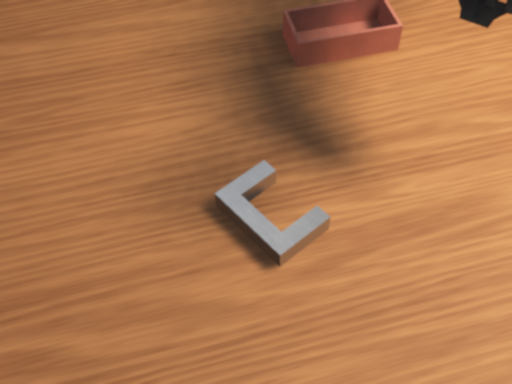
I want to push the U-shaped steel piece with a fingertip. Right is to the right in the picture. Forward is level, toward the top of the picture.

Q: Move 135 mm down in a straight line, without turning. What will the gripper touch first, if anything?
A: Nothing
